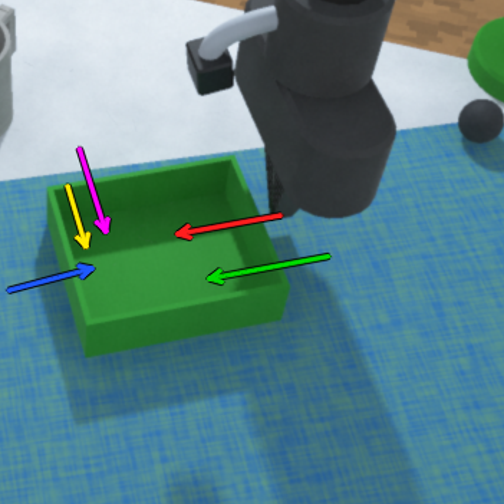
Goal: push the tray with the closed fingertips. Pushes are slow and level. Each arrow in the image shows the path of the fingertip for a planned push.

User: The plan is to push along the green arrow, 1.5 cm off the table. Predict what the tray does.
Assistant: It slides, and turns clockwise by about 10° (seen from above).

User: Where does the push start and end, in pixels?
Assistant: From (328, 256) to (209, 278)
